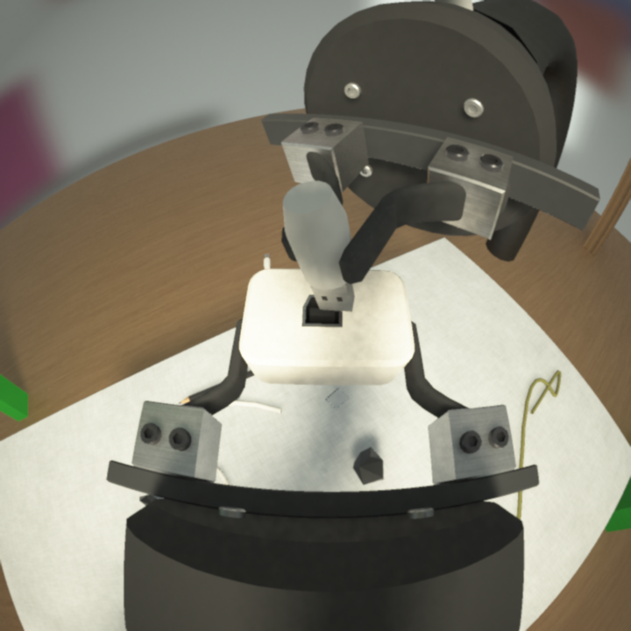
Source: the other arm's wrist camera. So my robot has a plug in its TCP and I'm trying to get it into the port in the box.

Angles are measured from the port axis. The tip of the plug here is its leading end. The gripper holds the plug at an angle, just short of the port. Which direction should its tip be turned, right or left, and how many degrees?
Left, 12.1 degrees
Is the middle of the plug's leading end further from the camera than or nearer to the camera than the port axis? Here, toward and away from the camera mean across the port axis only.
further
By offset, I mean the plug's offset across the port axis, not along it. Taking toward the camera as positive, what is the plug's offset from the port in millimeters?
-2.0 mm
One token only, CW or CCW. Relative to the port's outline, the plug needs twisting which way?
CCW
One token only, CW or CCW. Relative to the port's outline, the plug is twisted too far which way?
CW
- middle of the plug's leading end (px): (338, 298)
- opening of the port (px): (322, 310)
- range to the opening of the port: 7.4 cm
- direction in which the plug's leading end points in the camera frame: [0.22, 0.47, 0.85]
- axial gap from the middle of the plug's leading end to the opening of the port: 3.1 mm
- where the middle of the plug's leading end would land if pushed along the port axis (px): (337, 304)
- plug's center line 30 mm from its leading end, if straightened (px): (348, 202)
